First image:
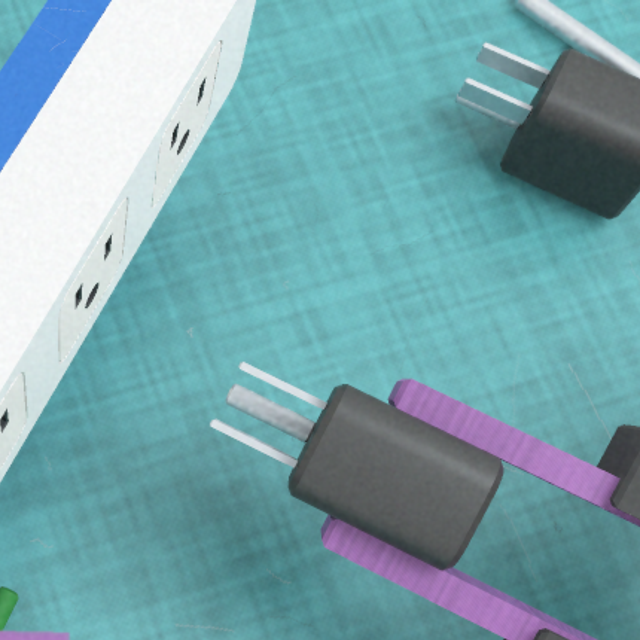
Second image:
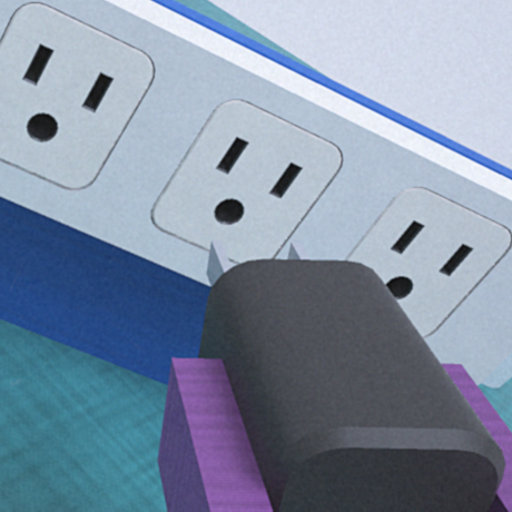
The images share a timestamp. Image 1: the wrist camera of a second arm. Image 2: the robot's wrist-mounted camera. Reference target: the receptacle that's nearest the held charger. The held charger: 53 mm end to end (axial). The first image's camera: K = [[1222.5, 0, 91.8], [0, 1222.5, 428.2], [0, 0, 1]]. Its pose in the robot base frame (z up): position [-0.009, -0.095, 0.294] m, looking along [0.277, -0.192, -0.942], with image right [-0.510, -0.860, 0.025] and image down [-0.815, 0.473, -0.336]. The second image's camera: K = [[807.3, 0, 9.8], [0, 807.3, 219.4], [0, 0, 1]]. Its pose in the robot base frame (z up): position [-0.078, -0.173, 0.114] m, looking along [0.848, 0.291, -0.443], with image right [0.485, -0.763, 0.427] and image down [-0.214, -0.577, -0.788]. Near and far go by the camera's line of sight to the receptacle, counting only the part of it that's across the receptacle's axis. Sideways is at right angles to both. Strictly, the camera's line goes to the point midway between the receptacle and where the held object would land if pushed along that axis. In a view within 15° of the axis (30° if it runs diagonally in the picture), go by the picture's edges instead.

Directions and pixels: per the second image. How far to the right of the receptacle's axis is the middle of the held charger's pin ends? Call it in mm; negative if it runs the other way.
-7

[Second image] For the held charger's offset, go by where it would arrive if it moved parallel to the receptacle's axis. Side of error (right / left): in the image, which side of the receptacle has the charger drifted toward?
Left

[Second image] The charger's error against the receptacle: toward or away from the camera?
Toward

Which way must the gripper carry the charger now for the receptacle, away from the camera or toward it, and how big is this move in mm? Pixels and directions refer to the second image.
Away from the camera, 4 mm.
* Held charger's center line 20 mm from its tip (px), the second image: (280, 360)
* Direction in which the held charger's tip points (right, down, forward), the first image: [-0.88, -0.45, 0.13]
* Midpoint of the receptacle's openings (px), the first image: (92, 283)
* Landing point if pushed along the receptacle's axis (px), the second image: (206, 188)
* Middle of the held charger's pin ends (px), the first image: (227, 393)
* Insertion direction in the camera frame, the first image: [-0.88, -0.45, 0.14]
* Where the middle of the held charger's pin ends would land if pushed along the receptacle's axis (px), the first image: (76, 317)

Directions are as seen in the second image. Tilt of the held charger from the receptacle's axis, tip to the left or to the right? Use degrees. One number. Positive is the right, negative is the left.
0
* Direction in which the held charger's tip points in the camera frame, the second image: [0.01, -0.49, 0.87]

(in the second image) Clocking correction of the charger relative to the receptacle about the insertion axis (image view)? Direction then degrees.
CW 24 deg

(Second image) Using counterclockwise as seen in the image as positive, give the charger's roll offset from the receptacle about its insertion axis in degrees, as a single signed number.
24
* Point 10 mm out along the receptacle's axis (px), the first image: (135, 304)
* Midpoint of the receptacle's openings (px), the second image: (244, 188)
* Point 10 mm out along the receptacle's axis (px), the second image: (257, 212)
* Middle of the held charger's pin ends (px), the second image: (247, 283)
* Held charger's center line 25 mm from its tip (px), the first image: (339, 448)
